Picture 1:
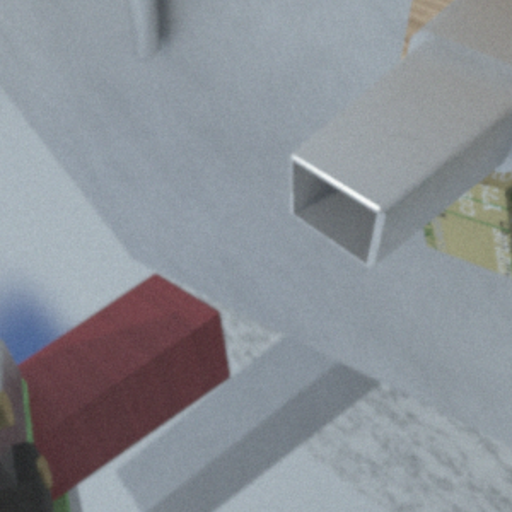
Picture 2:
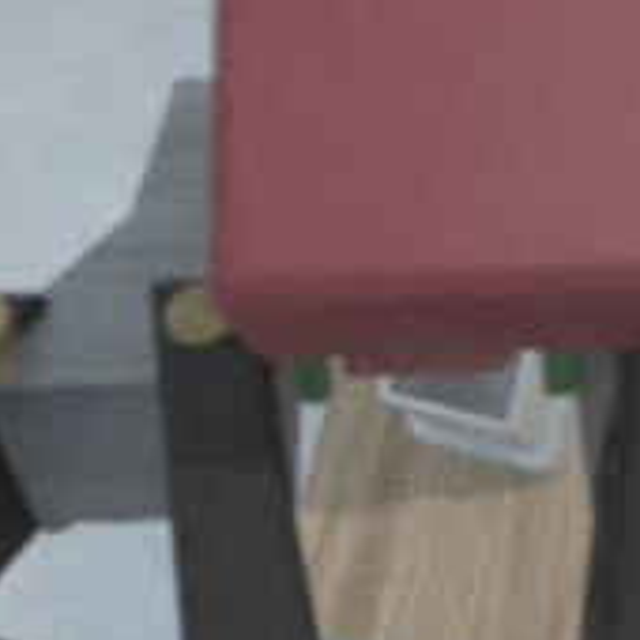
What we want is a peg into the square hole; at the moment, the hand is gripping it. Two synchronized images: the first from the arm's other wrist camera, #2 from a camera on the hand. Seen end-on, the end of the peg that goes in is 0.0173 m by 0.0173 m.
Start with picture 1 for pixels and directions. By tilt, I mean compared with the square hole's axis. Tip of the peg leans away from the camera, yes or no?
Yes
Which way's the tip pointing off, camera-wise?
Away from the camera.
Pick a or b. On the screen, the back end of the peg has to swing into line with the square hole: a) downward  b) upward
a
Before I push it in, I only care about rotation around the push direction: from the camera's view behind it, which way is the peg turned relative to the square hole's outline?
Counterclockwise
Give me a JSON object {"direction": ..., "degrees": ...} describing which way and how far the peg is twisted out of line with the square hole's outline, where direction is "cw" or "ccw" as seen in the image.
{"direction": "ccw", "degrees": 16.5}
